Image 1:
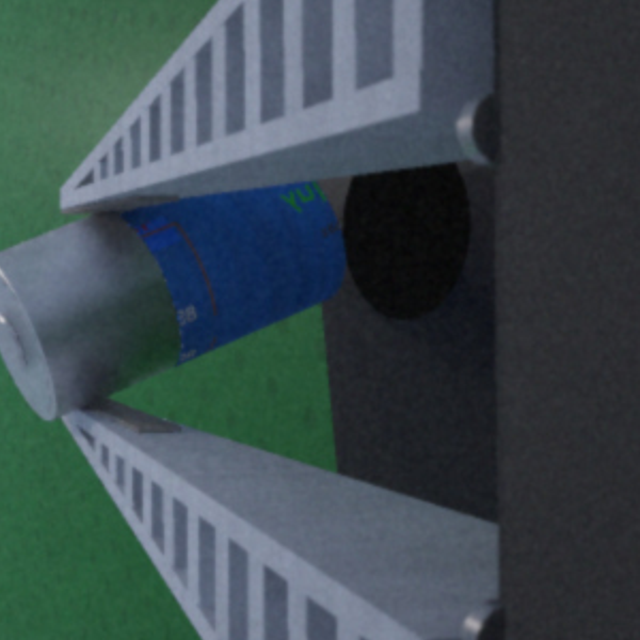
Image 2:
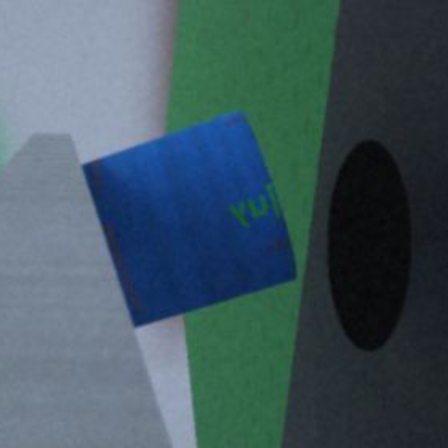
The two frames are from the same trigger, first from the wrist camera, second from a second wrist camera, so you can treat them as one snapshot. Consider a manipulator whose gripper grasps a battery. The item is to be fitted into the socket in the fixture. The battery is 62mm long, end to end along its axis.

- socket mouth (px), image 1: (400, 225)
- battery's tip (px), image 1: (288, 224)
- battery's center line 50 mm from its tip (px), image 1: (64, 318)
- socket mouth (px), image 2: (362, 245)
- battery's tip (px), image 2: (268, 194)
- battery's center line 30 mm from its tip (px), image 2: (115, 243)
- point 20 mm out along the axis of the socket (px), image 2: (241, 243)
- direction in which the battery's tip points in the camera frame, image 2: [0.94, -0.31, -0.15]
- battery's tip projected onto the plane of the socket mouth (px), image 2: (332, 195)
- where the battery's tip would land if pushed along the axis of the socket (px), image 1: (343, 225)

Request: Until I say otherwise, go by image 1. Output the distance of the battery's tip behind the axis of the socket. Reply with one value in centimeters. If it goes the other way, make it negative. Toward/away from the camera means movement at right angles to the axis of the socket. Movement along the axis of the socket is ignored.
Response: 1.69

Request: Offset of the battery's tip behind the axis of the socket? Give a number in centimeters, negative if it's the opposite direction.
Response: 1.69

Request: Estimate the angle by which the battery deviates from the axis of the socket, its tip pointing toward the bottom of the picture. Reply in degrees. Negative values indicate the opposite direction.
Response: -21.2

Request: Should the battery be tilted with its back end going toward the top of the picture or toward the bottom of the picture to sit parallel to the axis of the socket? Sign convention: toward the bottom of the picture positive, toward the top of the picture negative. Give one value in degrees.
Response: -21.2

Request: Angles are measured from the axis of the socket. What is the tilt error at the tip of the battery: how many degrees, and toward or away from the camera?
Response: 1.8° away from the camera

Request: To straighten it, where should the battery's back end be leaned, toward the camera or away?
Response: It should be leaned away from the camera.

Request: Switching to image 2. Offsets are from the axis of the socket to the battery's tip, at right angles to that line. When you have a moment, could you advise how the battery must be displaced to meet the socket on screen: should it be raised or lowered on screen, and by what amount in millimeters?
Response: Lowered, 8.6 mm
